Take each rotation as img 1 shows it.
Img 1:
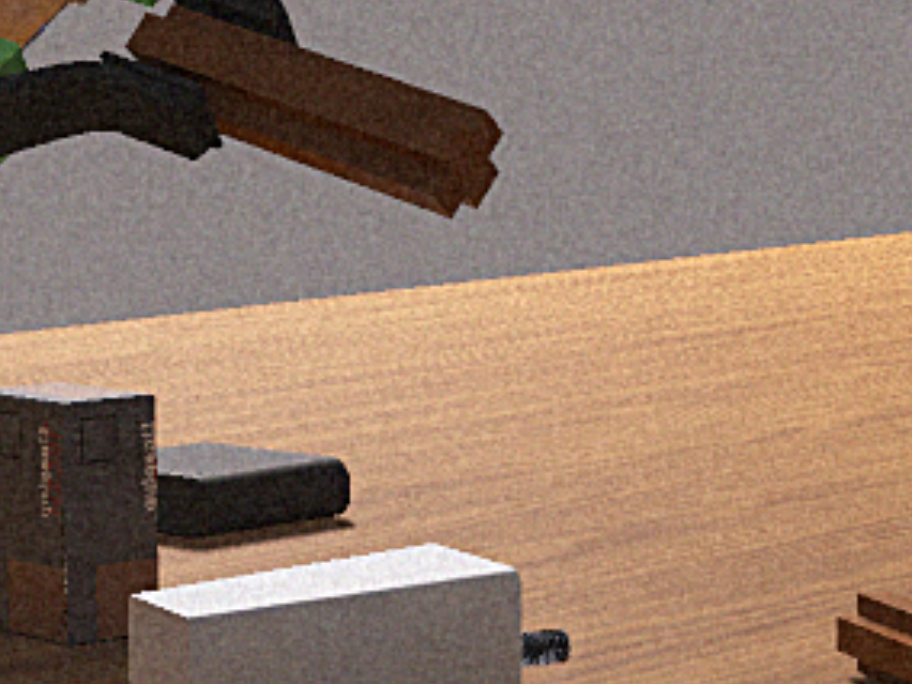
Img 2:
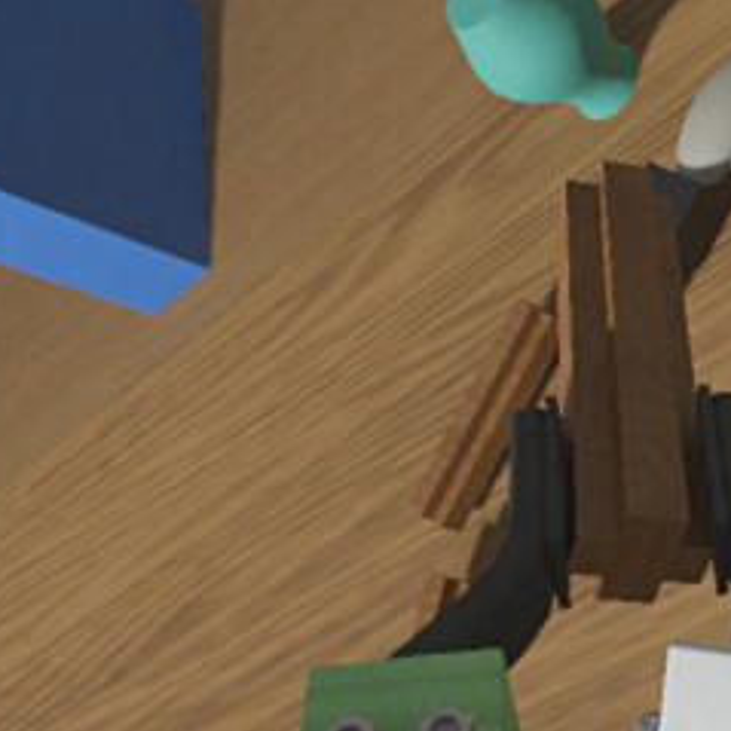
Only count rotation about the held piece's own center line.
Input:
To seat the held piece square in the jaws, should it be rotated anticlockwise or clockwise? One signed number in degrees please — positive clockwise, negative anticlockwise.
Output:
16.5
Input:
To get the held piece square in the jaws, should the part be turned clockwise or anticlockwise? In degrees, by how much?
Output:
16.5° clockwise
